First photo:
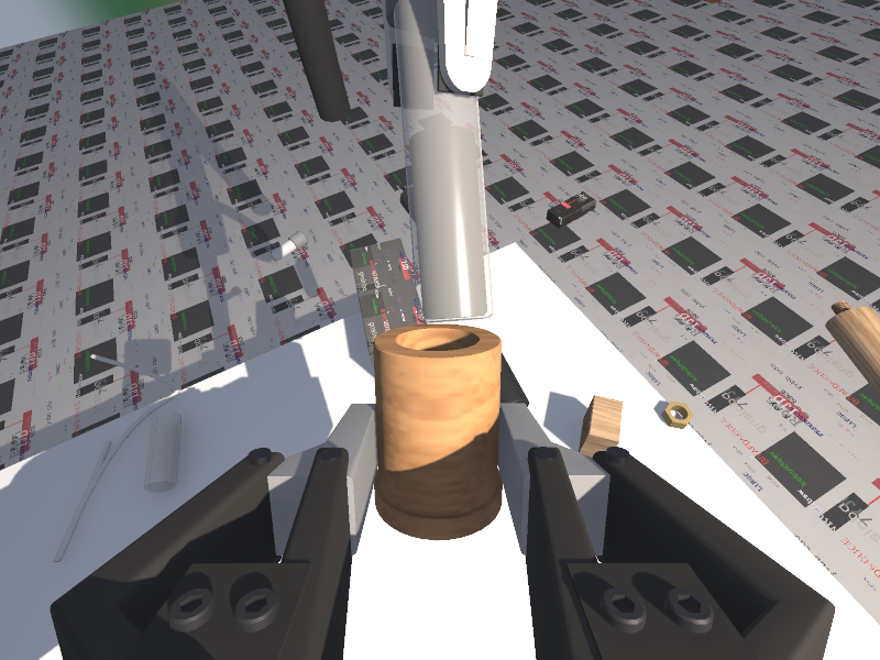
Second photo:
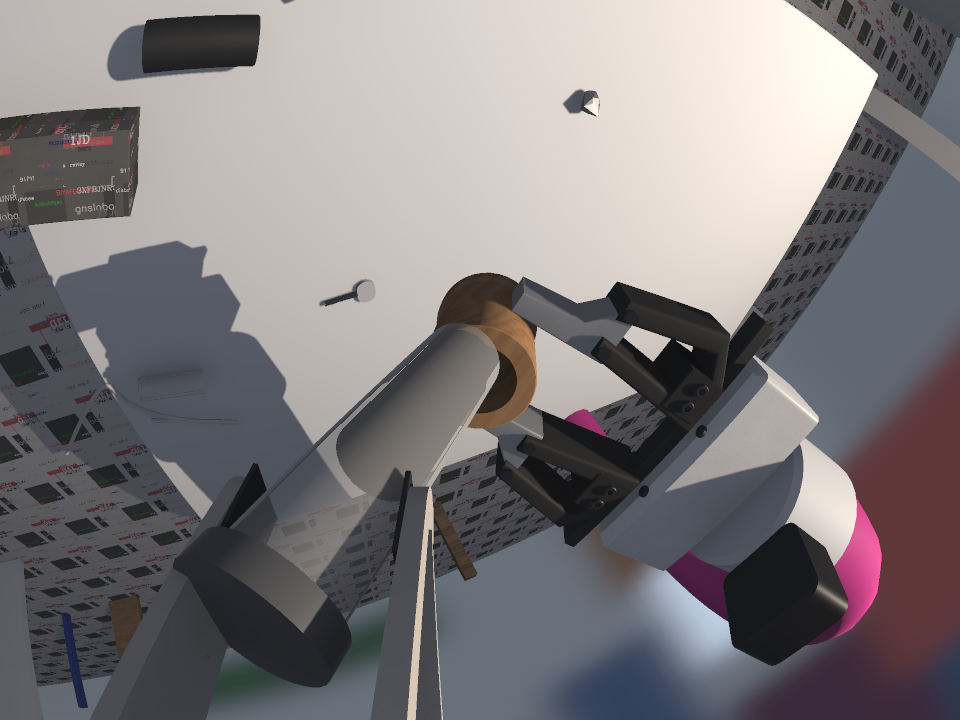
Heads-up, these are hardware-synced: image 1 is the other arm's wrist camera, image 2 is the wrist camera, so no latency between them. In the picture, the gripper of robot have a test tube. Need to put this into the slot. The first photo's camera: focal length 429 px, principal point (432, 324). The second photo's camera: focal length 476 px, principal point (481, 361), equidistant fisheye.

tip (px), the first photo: (455, 320)
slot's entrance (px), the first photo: (437, 338)
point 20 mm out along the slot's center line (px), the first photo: (436, 265)
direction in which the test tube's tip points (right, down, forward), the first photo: [0.08, 1.00, 0.03]
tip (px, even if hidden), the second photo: (462, 358)
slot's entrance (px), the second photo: (477, 380)
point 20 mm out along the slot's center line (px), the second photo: (471, 417)
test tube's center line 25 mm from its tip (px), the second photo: (429, 399)
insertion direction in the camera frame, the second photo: [0.07, -0.45, 0.89]
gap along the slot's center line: 3.4 mm
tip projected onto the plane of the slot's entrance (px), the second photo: (463, 353)
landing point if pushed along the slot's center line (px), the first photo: (455, 331)
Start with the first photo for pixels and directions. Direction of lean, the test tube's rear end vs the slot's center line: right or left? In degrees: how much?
4 deg left
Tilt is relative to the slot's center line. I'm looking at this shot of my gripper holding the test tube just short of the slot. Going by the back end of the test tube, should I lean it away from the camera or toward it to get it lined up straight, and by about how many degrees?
Toward the camera, 12°
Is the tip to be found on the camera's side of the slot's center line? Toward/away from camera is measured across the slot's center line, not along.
no
